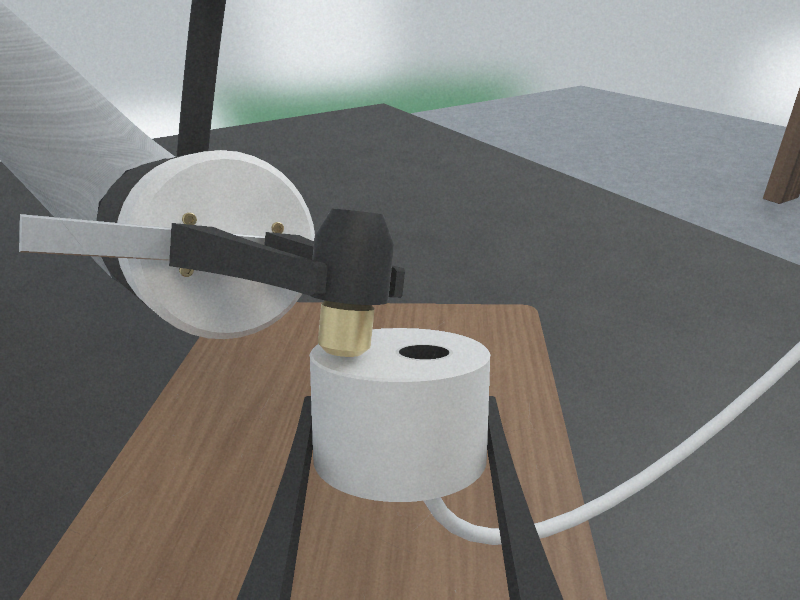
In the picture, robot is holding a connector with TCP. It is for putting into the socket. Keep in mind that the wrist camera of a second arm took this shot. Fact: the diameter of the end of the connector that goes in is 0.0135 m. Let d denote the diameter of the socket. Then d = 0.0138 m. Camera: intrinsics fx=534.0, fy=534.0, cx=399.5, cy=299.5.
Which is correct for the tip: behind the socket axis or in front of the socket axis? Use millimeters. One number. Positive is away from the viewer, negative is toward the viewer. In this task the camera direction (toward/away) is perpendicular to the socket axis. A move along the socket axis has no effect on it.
-7.3
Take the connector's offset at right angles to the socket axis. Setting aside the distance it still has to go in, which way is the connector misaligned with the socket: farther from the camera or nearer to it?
Nearer
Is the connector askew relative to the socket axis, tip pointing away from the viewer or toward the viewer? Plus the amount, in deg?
Toward, 4 degrees
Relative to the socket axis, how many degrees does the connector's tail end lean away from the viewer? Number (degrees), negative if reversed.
4
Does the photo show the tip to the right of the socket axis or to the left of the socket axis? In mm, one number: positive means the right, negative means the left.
-21.2
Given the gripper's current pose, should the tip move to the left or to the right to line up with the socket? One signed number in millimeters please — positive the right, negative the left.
21.2
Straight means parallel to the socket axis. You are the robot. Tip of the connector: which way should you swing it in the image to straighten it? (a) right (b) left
a
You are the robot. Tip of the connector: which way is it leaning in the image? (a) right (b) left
b
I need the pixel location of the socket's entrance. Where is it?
(424, 351)
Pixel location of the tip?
(343, 352)
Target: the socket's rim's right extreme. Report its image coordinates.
(449, 351)
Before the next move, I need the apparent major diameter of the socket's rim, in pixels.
51 px
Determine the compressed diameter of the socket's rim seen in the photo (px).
15 px
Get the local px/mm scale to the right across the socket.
3.7
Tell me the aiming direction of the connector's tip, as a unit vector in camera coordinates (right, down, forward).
[-0.11, 0.99, 0.12]
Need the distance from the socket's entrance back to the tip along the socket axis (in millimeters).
2.3 mm
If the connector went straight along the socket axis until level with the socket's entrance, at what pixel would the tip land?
(343, 360)
